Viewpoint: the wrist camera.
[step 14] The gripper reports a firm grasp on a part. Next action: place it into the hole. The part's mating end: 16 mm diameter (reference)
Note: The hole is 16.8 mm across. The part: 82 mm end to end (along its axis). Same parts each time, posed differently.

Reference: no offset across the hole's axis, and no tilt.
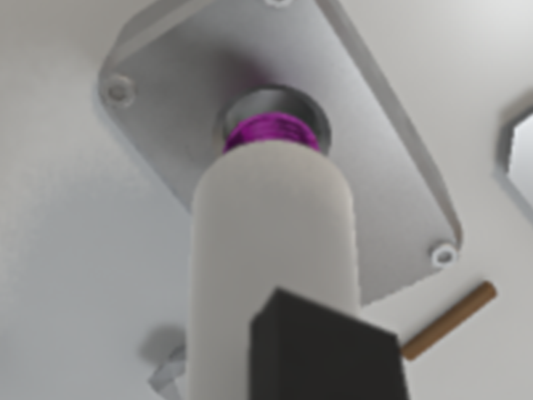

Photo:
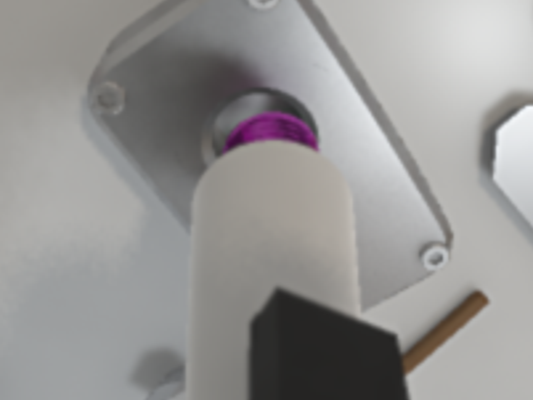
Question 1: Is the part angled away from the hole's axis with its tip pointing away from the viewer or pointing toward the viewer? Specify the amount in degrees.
Toward, 4°

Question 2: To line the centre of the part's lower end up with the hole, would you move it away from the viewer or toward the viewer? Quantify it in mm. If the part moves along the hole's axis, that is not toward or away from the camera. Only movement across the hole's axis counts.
Away, 0.7 mm
